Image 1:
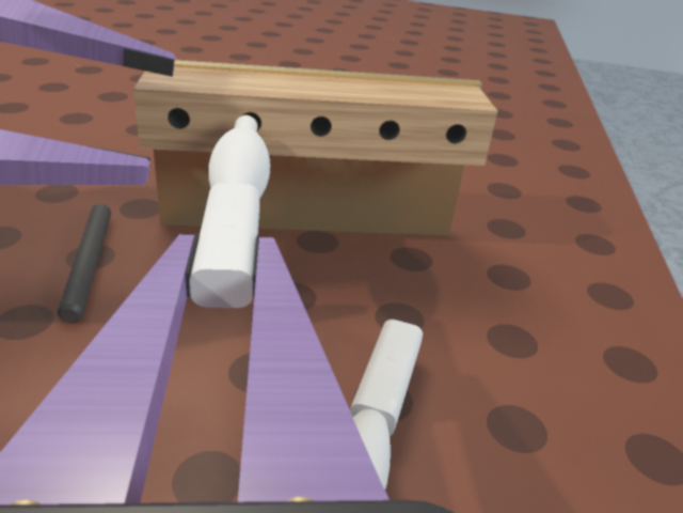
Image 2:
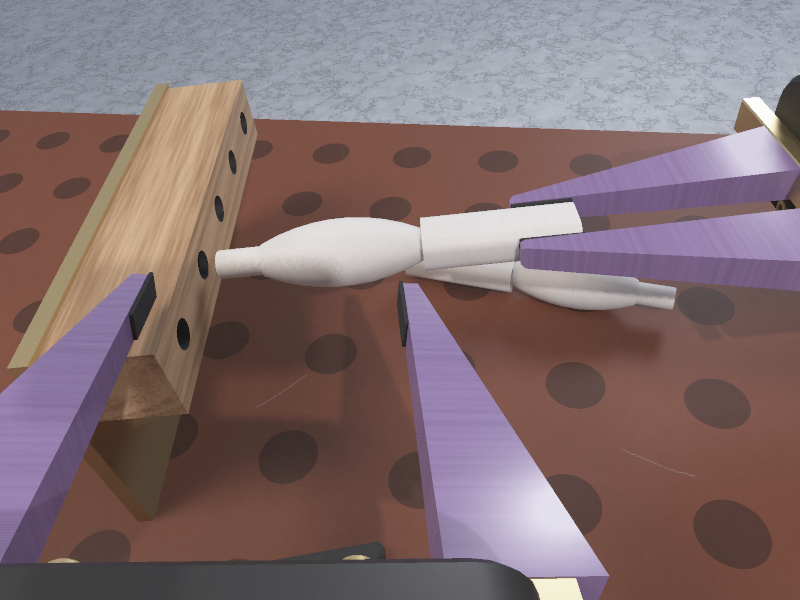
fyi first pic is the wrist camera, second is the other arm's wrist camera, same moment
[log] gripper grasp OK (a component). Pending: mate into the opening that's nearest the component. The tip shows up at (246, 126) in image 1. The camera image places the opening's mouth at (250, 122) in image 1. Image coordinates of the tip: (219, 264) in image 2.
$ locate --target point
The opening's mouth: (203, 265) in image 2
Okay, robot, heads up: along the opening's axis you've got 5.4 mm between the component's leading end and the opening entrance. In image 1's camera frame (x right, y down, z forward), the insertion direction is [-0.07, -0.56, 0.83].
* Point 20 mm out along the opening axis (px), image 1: (247, 143)
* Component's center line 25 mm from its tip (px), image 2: (304, 256)
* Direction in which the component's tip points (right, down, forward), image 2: [-0.99, 0.10, 0.05]
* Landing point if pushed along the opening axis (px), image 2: (201, 266)
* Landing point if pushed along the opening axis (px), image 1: (246, 120)
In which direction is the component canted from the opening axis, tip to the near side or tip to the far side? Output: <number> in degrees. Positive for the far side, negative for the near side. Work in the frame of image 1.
0
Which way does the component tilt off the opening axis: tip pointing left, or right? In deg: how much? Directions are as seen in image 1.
0 deg
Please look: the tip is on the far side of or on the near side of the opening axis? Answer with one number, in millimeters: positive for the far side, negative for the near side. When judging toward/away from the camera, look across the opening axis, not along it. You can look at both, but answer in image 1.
0
